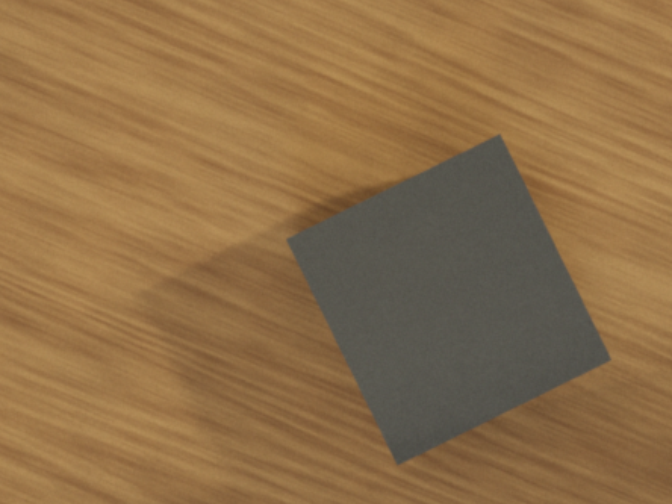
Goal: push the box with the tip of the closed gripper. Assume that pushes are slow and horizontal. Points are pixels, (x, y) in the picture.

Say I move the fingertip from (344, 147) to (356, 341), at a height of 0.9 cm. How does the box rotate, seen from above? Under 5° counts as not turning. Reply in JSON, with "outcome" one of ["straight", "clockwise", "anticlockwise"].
{"outcome": "anticlockwise"}
